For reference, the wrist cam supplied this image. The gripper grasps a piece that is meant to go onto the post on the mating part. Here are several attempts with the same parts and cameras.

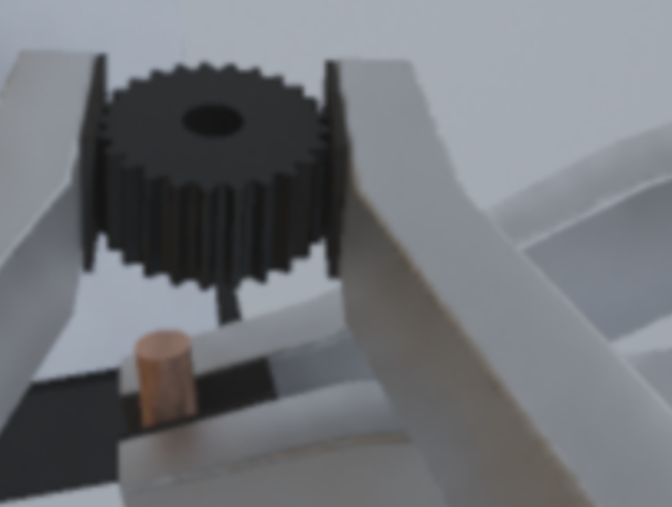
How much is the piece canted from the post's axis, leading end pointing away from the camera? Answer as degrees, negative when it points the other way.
12
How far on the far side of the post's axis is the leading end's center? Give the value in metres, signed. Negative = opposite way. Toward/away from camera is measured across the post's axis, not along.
0.0005
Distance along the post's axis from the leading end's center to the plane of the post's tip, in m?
0.0149 m

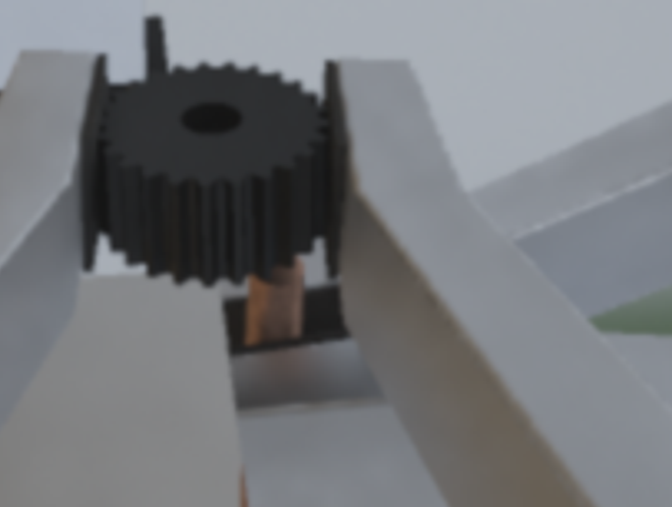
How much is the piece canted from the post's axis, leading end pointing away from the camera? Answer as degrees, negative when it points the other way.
-1
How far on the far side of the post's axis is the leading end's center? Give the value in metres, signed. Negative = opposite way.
0.0001
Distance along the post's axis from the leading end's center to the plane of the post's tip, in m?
0.0070 m

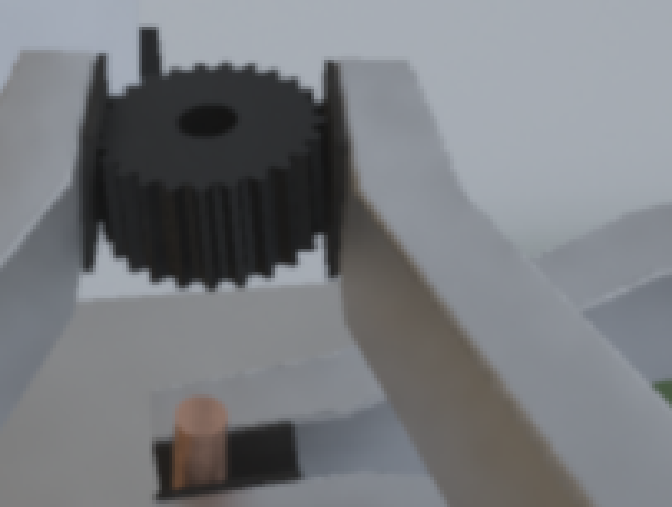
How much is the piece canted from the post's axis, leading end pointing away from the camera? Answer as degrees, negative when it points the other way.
0
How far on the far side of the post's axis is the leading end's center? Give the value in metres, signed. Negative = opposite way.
-0.0001
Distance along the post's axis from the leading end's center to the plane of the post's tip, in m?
0.0298 m

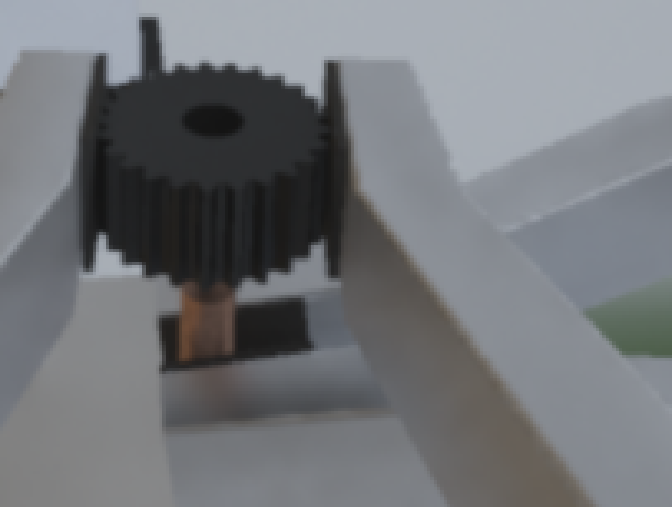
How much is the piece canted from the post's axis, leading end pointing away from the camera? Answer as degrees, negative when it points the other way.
0
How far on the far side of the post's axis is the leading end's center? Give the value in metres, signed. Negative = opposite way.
0.0000
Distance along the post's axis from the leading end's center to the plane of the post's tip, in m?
0.0099 m

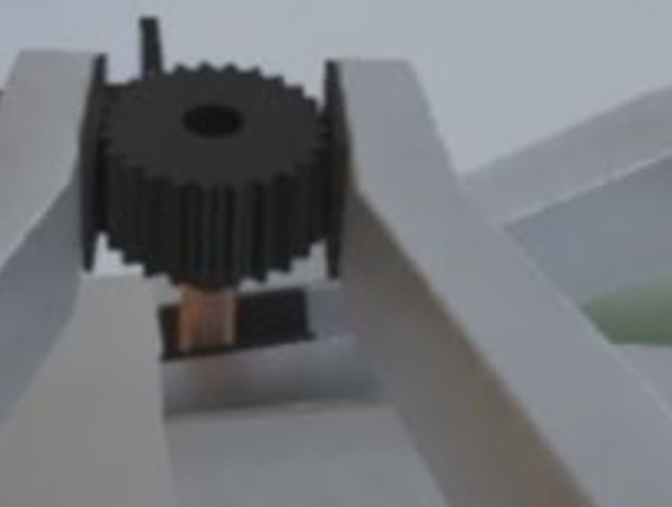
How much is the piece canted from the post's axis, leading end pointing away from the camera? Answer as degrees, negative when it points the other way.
0
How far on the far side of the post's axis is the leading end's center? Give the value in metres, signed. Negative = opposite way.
0.0000
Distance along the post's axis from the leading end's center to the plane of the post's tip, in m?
0.0084 m

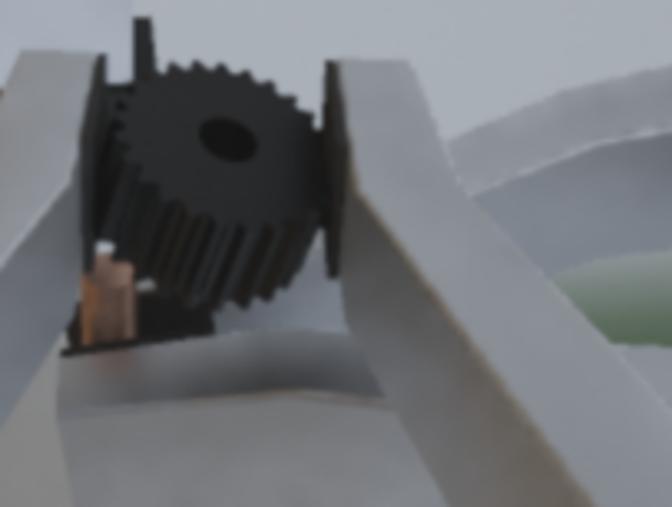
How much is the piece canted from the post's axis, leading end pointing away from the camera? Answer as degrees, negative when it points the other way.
10
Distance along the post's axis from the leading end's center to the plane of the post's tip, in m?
0.0075 m
